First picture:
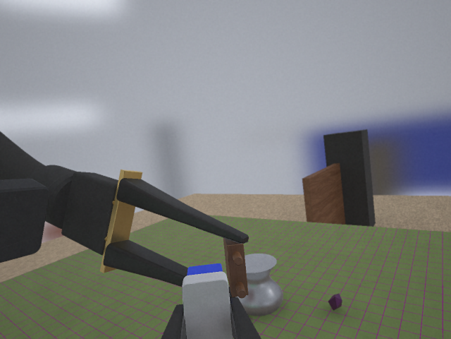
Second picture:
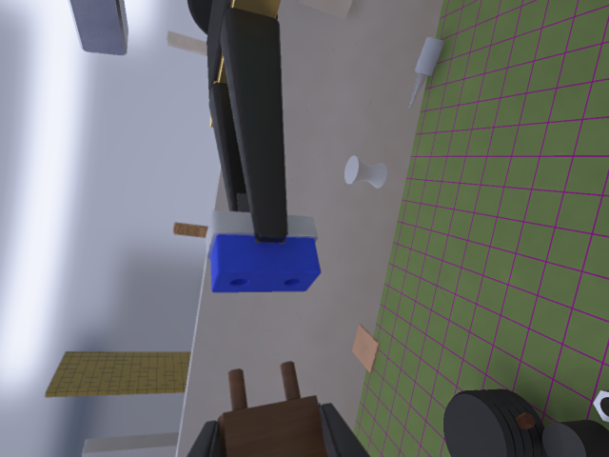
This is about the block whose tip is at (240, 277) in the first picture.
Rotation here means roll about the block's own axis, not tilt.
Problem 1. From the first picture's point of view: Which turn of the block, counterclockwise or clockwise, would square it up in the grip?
Clockwise

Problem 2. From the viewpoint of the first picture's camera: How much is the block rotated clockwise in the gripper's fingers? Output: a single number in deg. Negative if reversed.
-17

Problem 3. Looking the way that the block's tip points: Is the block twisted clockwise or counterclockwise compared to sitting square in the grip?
Clockwise

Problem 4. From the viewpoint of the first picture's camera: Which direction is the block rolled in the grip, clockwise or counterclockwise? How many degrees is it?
Counterclockwise, 17°
